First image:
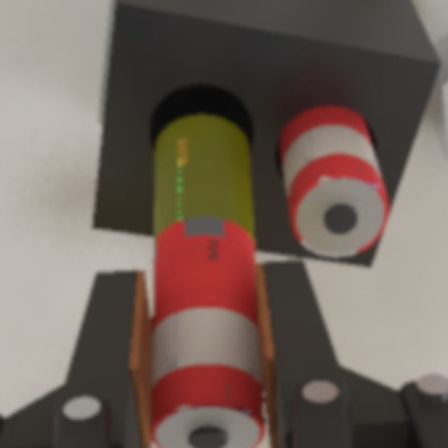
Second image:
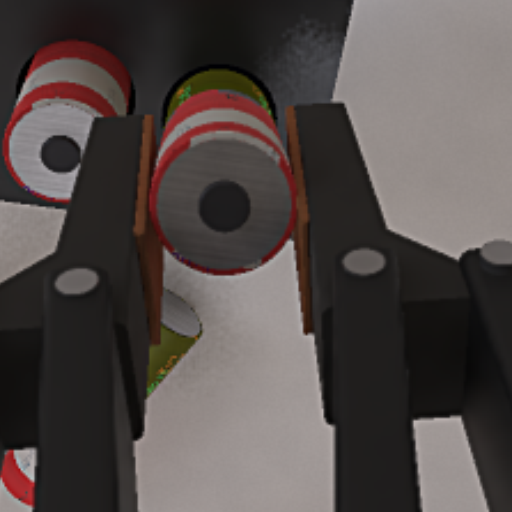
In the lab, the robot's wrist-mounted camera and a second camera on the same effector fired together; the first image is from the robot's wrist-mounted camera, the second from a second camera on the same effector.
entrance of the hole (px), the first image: (201, 133)
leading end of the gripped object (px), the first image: (202, 150)
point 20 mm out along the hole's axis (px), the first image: (203, 185)
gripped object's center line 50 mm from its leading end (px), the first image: (206, 358)
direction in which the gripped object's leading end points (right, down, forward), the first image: [-0.06, -0.83, 0.56]
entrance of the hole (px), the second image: (219, 118)
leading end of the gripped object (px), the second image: (219, 121)
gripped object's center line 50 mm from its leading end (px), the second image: (222, 179)
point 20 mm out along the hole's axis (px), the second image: (220, 165)
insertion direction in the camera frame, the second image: [-0.08, -0.48, 0.87]
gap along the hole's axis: 4.4 mm
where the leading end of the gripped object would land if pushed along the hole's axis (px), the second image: (219, 111)
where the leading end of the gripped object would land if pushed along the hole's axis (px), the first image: (202, 139)
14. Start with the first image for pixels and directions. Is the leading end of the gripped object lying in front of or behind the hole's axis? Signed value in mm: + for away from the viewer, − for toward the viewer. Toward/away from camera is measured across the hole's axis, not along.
1.4
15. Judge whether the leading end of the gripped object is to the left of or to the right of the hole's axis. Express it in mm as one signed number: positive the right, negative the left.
0.0
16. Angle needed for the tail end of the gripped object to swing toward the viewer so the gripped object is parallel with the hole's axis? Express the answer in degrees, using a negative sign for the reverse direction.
14
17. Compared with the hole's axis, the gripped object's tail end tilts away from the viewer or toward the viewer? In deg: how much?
away, 14°
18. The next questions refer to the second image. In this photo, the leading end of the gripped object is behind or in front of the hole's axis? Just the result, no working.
in front
